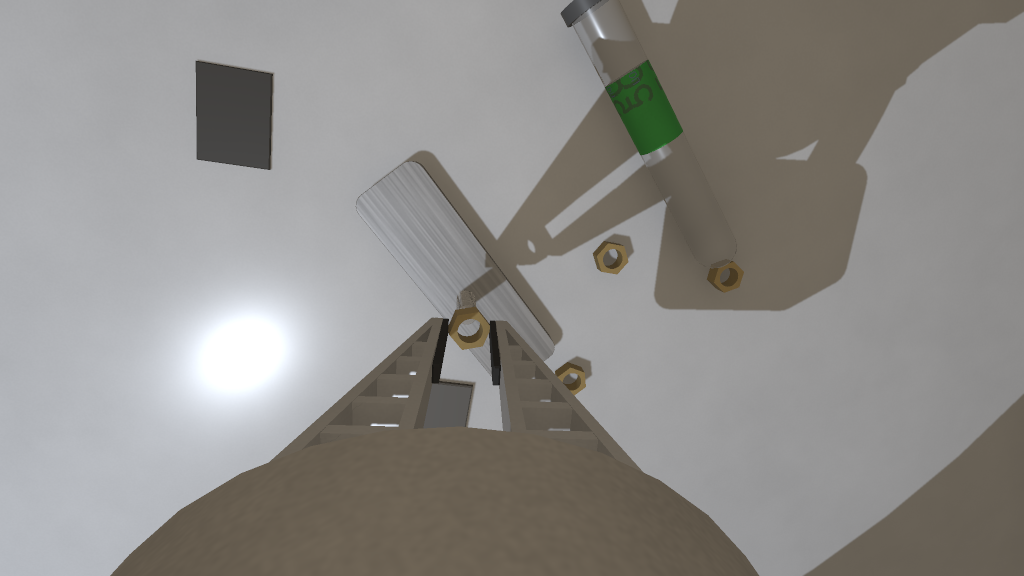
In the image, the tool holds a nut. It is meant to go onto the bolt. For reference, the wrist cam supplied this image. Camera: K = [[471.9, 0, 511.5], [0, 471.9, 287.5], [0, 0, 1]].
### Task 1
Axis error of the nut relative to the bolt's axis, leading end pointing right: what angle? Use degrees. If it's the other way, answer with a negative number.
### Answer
-6
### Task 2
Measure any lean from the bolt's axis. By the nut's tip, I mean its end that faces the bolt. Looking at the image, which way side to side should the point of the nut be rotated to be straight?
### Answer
Right
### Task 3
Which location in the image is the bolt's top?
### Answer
(467, 315)
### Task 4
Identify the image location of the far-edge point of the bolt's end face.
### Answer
(467, 324)
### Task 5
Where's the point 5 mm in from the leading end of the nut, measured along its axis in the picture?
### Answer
(469, 329)
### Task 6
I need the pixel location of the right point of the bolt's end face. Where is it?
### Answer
(477, 314)
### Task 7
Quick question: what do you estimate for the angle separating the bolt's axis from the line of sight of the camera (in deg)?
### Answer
18°
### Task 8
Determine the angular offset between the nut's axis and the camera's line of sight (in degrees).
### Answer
21°
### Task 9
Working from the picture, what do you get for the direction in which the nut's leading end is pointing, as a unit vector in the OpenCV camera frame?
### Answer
[-0.22, -0.26, 0.94]
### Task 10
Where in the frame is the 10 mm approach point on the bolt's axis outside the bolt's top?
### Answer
(467, 323)
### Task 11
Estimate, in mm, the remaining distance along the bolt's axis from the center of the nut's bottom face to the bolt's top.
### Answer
10.5 mm
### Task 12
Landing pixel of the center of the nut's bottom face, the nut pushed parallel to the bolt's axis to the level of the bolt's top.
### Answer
(467, 315)
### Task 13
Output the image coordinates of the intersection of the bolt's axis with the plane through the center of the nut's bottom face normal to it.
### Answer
(467, 324)
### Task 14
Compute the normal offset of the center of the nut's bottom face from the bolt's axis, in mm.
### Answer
0.2 mm
